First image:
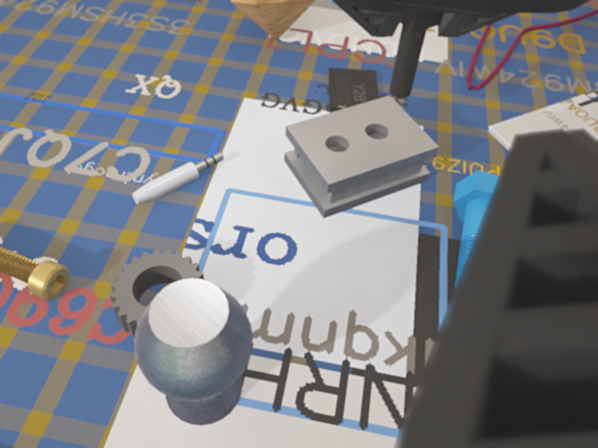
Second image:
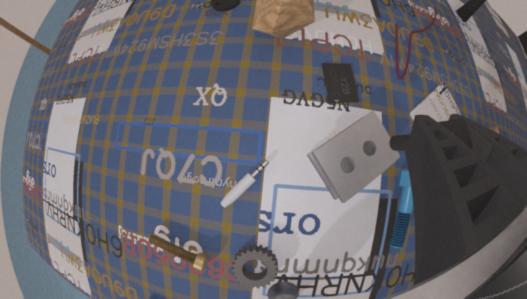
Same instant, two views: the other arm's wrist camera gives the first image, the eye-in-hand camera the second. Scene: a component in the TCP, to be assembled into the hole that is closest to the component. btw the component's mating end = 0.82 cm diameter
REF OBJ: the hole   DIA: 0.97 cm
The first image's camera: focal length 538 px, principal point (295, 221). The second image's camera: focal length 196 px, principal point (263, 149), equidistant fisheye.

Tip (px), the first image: (399, 92)
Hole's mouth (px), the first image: (376, 131)
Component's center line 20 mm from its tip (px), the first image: (409, 49)
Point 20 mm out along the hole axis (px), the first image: (385, 90)
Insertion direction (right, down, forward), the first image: [-0.05, 0.64, 0.77]
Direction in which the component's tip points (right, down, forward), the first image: [0.00, 0.54, 0.84]
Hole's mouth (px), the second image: (369, 148)
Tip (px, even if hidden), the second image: (394, 143)
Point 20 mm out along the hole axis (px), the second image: (387, 143)
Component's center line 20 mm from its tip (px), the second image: (417, 142)
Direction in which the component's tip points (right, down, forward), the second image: [0.06, -0.02, 1.00]
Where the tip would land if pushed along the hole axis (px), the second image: (376, 147)
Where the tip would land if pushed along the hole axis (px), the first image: (390, 132)

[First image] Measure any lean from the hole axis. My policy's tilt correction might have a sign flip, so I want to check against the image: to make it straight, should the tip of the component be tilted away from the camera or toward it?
The tip should be tilted toward the camera.

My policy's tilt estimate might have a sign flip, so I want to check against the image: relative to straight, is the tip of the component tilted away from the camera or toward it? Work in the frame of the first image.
The tip is tilted away from the camera.

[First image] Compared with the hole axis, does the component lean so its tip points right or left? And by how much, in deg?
Right, 1 degree

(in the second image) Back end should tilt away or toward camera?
away

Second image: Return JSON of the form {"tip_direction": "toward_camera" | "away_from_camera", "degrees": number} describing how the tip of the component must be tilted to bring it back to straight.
{"tip_direction": "toward_camera", "degrees": 3}
